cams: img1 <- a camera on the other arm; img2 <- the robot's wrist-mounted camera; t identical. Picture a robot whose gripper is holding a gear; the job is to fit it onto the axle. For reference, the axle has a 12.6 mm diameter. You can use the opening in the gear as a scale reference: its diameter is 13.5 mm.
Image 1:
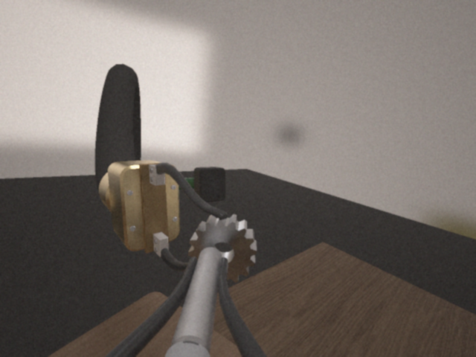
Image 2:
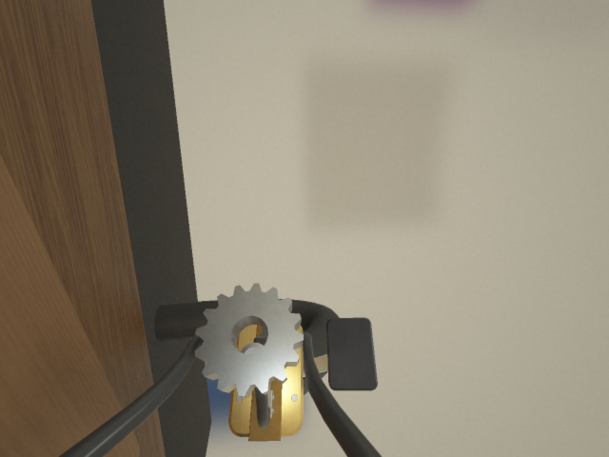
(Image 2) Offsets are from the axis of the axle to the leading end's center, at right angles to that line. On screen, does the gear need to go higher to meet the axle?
No

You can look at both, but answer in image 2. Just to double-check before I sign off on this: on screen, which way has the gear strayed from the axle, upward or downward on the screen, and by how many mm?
Upward, 6.0 mm

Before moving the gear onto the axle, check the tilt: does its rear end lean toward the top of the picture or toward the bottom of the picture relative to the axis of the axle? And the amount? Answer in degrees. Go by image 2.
up, 3°
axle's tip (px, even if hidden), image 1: (211, 255)
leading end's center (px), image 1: (222, 253)
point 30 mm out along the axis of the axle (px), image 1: (216, 233)
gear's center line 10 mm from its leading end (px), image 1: (224, 245)
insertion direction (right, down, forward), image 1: [0.00, 0.19, -0.98]
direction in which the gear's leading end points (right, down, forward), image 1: [-0.05, 0.16, -0.99]
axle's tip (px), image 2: (253, 358)
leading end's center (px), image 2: (253, 341)
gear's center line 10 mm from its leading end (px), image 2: (251, 336)
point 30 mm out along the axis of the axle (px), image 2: (245, 349)
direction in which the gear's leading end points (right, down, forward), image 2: [-0.04, 0.52, 0.85]
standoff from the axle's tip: 3.1 mm
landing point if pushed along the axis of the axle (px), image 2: (254, 342)
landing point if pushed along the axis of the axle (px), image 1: (221, 256)

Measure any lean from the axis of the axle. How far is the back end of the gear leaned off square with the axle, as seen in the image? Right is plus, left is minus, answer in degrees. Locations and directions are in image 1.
3°
